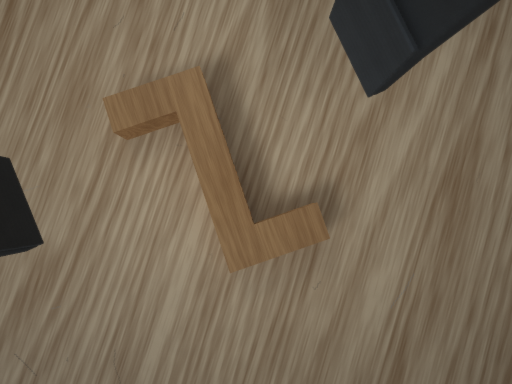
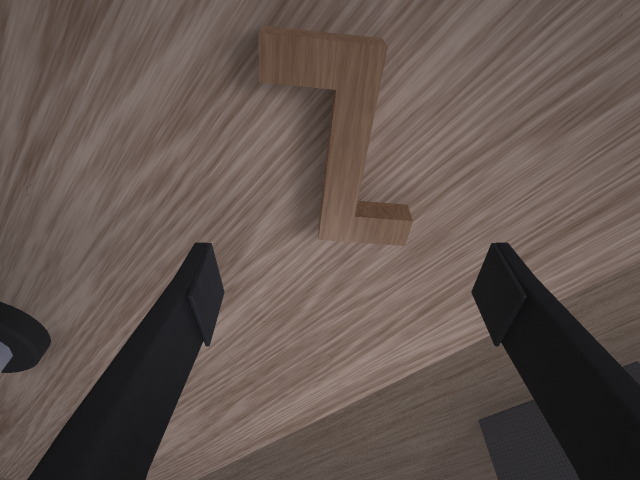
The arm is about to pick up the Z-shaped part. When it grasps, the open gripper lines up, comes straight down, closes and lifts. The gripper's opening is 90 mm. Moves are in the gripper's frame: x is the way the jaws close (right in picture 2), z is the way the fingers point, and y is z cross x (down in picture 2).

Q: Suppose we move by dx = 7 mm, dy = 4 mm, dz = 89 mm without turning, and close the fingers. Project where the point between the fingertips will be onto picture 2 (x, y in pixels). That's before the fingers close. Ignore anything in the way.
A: [351, 159]

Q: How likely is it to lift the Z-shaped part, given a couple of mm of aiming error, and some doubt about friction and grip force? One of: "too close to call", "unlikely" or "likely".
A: too close to call
